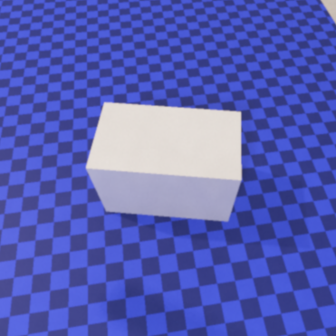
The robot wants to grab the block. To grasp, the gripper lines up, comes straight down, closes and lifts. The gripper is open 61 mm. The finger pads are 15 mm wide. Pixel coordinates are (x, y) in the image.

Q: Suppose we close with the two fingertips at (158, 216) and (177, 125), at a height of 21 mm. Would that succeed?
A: Yes
